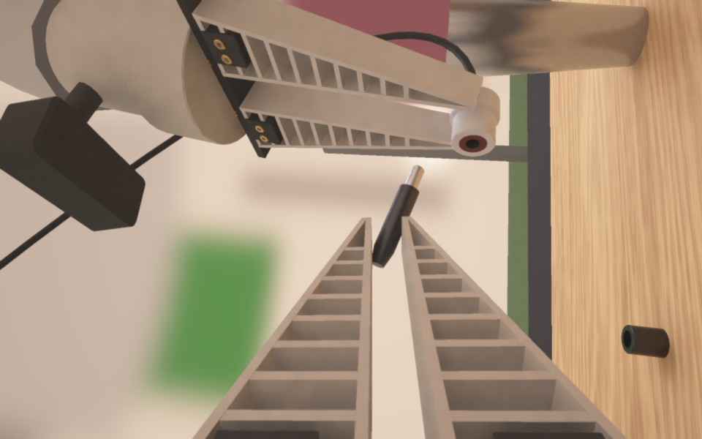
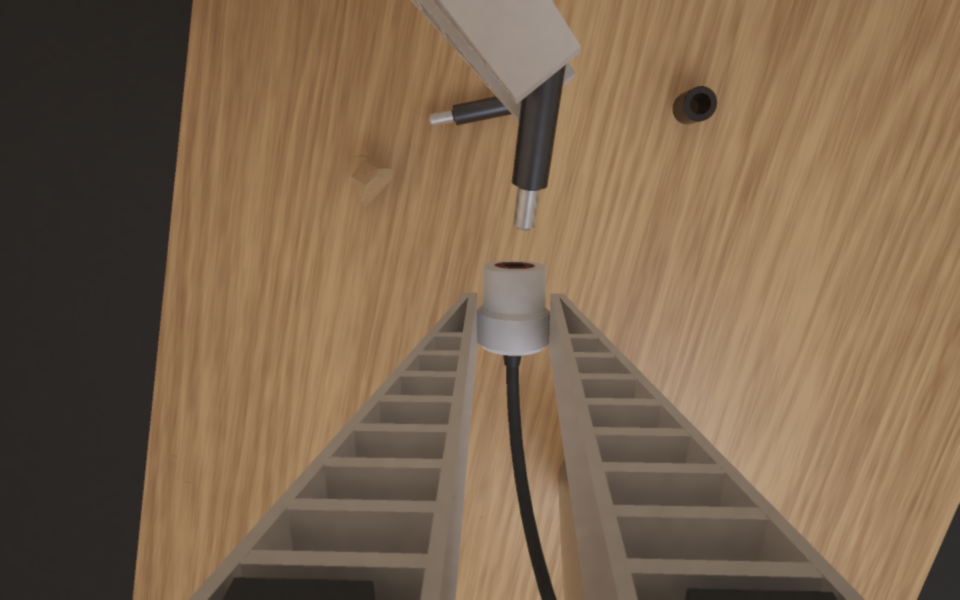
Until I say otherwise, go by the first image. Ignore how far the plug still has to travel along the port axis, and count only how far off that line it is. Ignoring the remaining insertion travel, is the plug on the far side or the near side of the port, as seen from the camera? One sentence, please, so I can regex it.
It is on the far side.
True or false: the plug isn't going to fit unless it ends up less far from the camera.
True
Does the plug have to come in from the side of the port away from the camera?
Yes
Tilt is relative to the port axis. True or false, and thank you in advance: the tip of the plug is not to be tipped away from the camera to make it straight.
False
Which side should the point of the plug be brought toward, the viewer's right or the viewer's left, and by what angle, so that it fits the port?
The viewer's left, 15°
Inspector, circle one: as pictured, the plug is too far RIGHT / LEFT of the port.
Left
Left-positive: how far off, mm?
21.3 mm
